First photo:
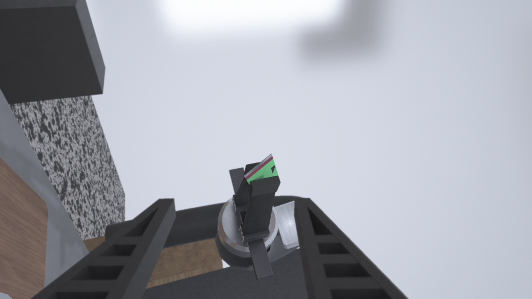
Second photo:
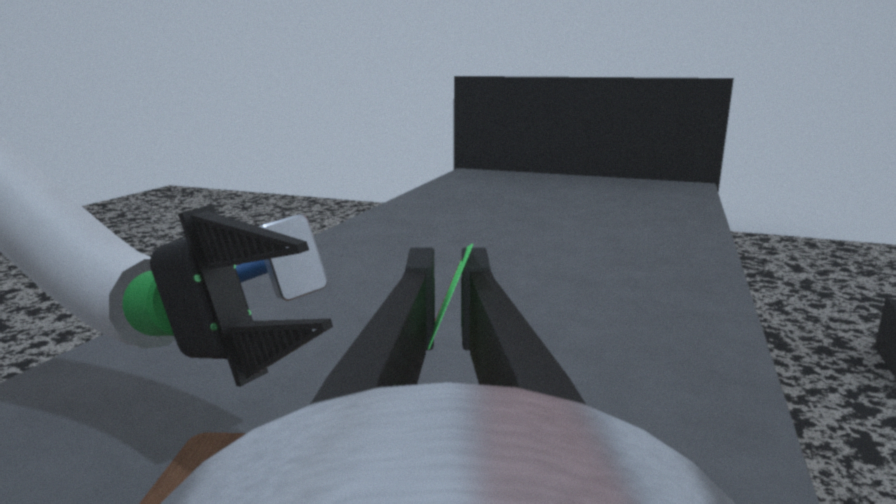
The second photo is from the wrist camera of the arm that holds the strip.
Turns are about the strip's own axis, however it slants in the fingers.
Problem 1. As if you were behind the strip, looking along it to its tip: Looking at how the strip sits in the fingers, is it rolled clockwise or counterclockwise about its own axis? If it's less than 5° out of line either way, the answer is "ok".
clockwise

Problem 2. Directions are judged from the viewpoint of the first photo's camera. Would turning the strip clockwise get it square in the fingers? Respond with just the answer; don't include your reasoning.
yes

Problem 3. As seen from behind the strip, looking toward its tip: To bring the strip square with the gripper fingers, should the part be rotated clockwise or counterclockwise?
counterclockwise

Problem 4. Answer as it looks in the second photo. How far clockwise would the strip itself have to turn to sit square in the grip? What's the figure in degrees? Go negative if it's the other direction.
-23
